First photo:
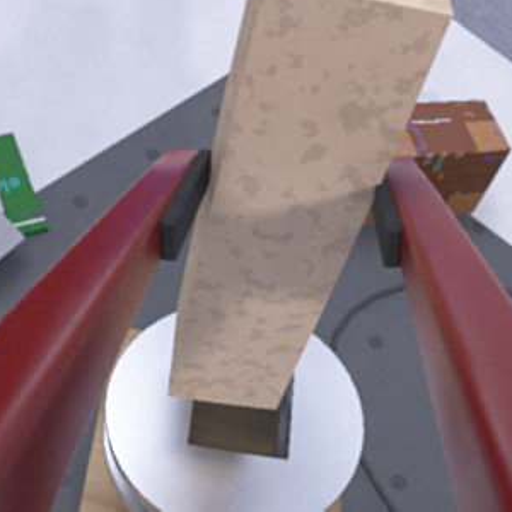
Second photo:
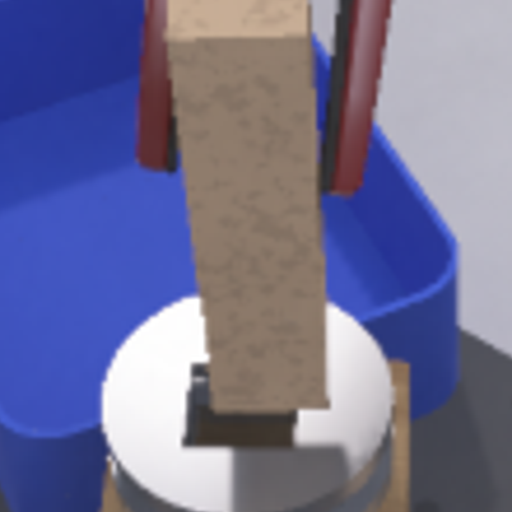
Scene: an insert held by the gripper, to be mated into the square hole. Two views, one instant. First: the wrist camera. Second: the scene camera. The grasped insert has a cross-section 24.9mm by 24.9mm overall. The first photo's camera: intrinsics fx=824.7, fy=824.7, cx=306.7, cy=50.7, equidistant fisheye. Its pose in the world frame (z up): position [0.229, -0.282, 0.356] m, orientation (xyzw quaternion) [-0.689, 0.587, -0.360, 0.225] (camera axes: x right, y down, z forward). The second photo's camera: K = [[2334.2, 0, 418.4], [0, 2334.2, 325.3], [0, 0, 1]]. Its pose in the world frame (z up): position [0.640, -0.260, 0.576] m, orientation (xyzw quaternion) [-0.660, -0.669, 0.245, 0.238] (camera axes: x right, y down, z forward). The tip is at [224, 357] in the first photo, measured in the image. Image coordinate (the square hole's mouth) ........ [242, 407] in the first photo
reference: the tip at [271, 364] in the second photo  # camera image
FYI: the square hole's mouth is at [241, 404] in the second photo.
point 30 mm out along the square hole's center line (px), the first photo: [265, 356]
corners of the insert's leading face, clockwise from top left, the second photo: [215, 321], [328, 317], [329, 409], [213, 413]
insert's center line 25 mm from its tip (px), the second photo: [265, 293]
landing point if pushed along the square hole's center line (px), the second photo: [276, 417]
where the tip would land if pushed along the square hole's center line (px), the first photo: [213, 389]
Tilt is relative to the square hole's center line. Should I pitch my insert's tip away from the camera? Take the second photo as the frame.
No.
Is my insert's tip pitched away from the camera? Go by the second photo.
Yes.
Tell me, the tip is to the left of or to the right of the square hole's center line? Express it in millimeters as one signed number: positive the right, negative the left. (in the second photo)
+7
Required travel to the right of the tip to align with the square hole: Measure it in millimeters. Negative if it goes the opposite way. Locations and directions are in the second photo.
-7
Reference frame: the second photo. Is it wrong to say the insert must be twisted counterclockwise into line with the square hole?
Yes
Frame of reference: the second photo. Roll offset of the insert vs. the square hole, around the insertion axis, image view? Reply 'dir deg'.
ccw 3
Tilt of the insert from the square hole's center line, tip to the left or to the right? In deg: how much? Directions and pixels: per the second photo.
0°
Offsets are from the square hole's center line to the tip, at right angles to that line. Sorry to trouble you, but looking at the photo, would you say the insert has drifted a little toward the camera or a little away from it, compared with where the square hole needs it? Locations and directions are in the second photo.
toward
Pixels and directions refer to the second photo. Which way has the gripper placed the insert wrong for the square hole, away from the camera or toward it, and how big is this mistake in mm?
Toward the camera, 5 mm.
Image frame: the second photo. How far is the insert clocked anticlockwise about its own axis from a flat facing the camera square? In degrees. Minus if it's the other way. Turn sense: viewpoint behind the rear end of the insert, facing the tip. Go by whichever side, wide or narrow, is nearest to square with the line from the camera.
-4
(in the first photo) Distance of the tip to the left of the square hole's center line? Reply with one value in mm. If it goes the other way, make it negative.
+9
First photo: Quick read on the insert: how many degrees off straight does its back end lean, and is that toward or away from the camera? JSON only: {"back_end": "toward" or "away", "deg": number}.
{"back_end": "away", "deg": 2}
